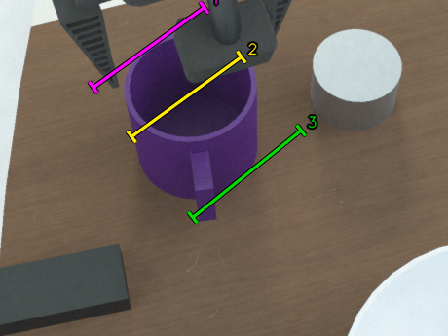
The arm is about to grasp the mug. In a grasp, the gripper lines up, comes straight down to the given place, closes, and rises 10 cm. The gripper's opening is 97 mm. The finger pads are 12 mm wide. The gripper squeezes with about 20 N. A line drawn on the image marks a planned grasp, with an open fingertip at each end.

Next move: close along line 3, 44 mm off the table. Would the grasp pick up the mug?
Yes
